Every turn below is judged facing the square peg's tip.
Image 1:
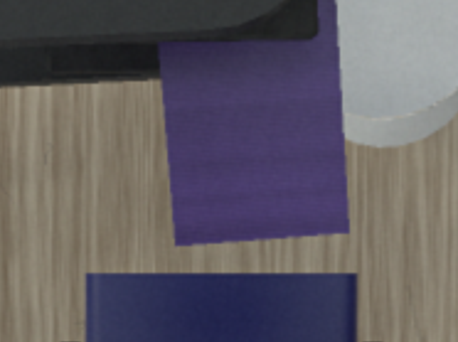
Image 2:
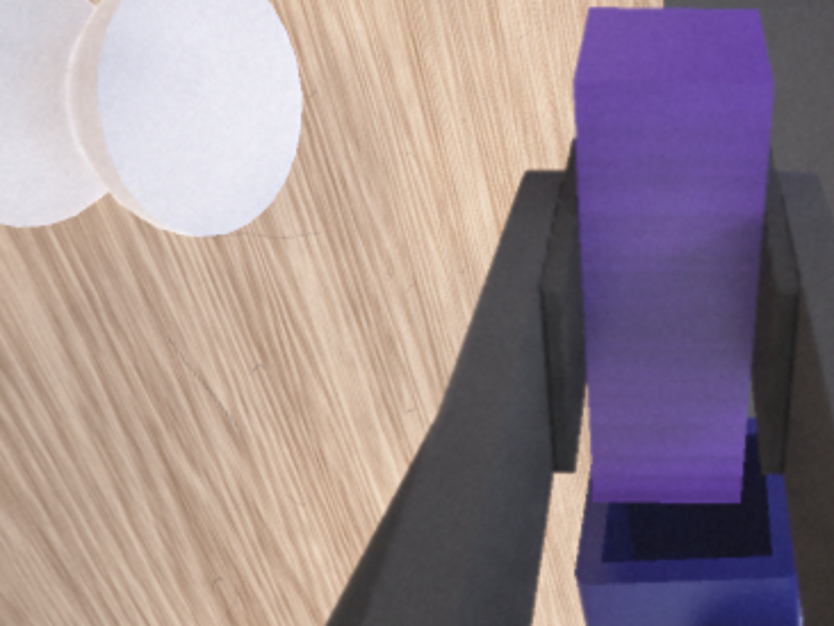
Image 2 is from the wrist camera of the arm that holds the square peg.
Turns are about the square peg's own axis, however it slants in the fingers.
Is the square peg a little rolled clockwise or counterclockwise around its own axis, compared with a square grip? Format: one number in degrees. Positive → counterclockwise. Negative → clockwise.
0
